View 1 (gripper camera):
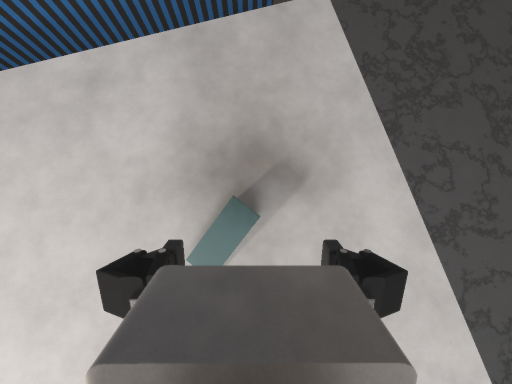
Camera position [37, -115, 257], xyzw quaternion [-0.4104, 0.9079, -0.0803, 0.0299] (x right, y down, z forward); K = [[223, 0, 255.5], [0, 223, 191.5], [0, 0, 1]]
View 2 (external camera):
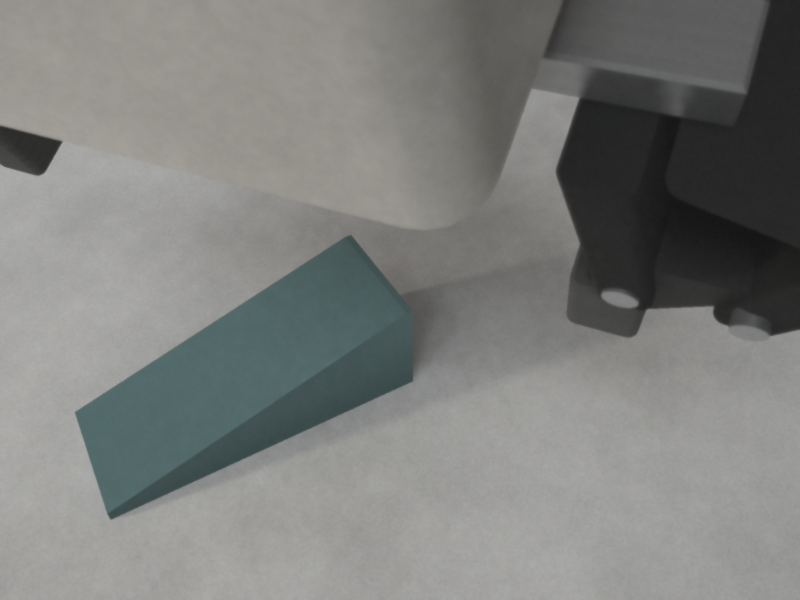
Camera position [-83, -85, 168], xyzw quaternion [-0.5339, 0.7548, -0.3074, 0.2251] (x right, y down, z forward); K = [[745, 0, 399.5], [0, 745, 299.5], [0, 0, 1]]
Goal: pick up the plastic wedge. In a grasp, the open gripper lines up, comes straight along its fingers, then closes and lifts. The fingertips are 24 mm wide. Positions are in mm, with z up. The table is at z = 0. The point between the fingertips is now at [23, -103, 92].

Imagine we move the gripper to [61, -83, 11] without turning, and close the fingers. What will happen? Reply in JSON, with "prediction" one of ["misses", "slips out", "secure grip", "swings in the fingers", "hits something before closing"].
{"prediction": "secure grip"}

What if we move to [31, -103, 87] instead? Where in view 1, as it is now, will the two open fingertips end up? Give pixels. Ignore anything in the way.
[180, 247] and [312, 247]

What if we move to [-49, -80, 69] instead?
[228, 347] and [356, 347]
